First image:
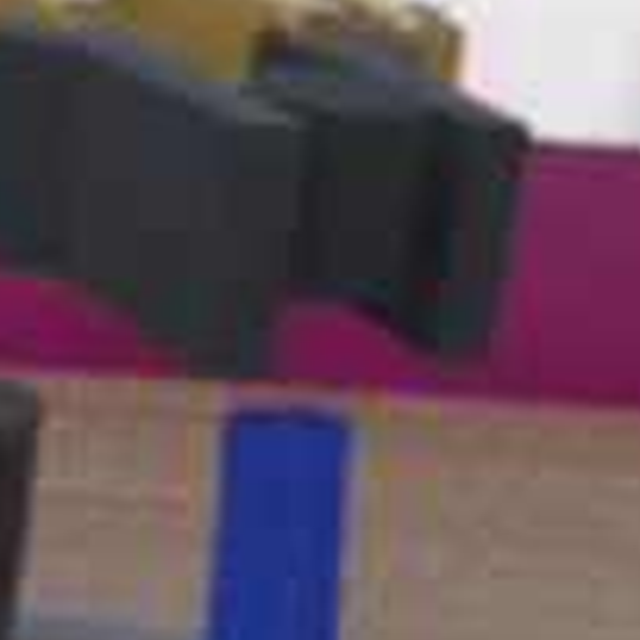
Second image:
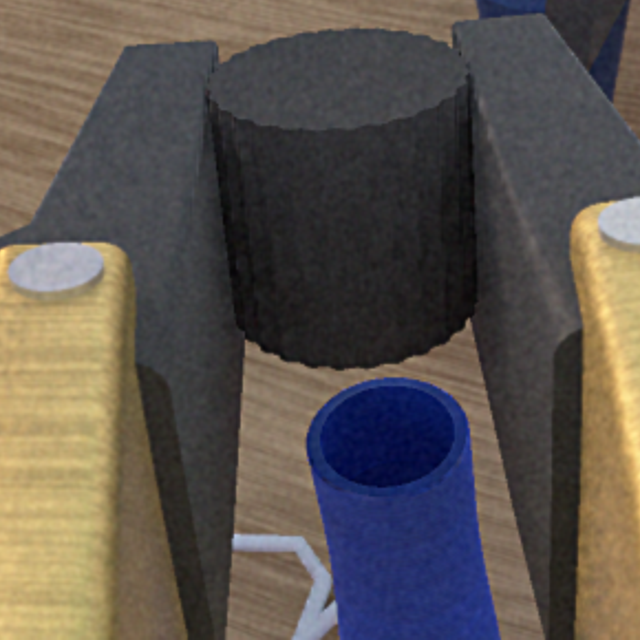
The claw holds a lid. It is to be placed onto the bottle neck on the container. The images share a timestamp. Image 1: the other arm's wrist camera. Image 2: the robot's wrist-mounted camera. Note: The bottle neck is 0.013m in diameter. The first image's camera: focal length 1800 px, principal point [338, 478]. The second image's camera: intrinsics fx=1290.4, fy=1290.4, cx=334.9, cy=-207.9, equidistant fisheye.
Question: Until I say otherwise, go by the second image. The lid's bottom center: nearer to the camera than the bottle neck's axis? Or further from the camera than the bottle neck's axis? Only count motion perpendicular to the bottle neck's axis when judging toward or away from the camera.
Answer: further
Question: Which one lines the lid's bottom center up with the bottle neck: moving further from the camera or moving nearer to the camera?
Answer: nearer
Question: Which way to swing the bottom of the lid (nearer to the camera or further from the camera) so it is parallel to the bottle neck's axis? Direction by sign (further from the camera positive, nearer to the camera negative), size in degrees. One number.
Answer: 12
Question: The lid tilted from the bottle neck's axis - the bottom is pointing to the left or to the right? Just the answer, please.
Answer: left
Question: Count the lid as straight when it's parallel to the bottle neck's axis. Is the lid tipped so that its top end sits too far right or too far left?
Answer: right
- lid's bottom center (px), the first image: [312, 274]
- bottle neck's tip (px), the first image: [287, 416]
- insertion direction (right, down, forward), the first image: [-0.08, 0.98, 0.21]
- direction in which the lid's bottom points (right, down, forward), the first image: [-0.14, 0.90, 0.41]
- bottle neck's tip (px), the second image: [387, 434]
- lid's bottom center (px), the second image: [355, 300]
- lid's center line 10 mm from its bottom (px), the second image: [346, 180]
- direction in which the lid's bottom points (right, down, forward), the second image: [0.07, 0.98, 0.17]
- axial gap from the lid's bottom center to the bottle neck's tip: 14.3 mm
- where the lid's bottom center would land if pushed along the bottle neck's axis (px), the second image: [375, 423]
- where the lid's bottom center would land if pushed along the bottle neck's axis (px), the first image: [301, 419]
